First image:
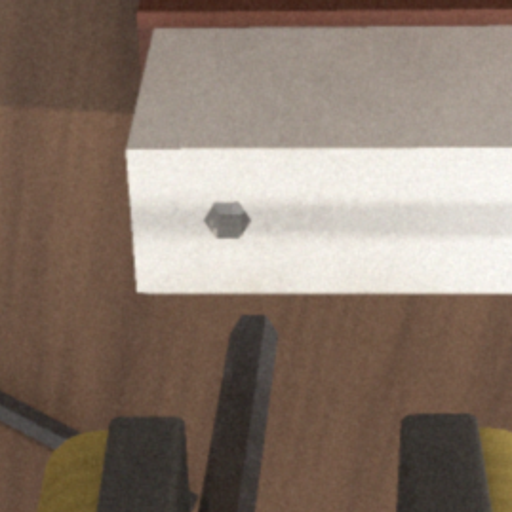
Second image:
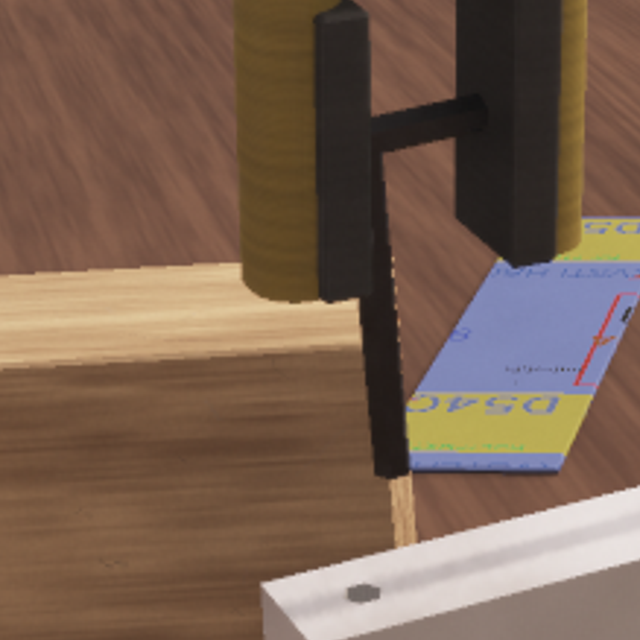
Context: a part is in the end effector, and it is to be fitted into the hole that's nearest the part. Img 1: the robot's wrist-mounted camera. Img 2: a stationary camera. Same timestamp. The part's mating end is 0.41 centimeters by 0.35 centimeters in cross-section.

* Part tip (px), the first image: (254,331)
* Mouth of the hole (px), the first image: (227,220)
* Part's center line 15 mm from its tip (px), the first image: (239,429)
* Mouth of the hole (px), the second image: (362,593)
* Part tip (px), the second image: (393,472)
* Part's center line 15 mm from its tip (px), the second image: (380,340)
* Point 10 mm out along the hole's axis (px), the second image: (358,510)
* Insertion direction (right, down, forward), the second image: [-0.02, 0.90, 0.44]
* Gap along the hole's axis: 15.0 mm
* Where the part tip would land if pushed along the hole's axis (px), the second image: (397,597)
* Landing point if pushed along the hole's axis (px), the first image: (260,244)
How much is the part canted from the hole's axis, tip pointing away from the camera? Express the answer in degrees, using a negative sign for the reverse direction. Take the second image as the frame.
-1
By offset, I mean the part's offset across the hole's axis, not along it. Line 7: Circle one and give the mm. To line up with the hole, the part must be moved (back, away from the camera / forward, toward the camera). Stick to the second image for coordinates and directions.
Back, away from the camera, 1.1 mm
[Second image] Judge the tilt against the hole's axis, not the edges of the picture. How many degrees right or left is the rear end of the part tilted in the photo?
3° left.
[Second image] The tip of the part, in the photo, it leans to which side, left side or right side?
right
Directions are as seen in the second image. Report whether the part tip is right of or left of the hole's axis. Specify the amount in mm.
3.7 mm right
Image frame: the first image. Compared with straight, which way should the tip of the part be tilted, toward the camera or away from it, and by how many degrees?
Toward the camera, 2°
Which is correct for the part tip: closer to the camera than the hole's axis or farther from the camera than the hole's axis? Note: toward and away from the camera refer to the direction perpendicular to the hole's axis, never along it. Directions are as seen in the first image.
Farther
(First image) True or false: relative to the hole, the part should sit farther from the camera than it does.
False
